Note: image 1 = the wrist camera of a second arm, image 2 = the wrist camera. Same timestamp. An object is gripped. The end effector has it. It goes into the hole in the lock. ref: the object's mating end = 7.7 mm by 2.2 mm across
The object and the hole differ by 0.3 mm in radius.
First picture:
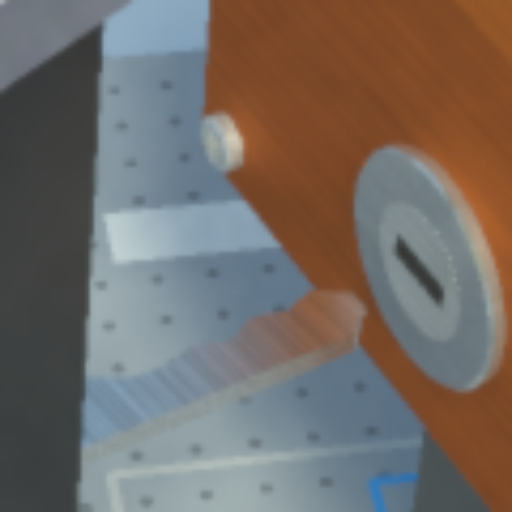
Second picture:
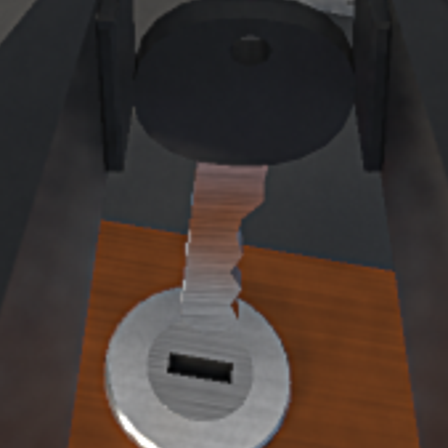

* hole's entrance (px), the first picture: (419, 271)
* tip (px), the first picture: (356, 308)
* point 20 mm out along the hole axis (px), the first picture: (231, 343)
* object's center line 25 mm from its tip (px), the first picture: (130, 402)
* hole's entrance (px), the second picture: (200, 368)
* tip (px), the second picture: (210, 324)
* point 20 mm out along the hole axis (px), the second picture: (228, 270)
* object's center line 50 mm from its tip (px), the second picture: (249, 45)
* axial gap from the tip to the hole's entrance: 6.7 mm
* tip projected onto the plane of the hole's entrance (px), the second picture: (201, 355)
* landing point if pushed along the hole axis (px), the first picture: (417, 284)

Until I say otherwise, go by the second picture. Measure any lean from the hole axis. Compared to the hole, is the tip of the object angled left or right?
Right.

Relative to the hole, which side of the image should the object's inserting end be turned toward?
Left

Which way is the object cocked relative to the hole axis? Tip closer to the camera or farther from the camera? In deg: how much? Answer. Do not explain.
farther, 5°

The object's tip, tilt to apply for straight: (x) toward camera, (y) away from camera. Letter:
x

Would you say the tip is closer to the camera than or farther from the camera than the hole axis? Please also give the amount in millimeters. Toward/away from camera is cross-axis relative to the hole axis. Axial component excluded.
farther, 1.7 mm

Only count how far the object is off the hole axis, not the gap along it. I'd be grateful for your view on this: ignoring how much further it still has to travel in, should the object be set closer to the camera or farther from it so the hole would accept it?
closer

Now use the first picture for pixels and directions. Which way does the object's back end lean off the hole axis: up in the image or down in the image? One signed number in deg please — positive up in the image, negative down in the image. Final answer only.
-1
